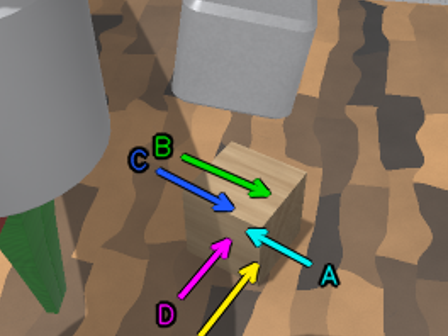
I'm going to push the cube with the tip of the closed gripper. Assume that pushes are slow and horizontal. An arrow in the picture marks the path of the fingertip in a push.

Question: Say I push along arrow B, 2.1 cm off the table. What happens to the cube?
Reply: It slides, and turns clockwise by about 40° (seen from above).

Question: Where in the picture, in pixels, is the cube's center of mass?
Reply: [244, 213]

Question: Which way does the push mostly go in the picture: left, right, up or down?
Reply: right

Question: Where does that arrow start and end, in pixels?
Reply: From [183, 157] to [266, 193]
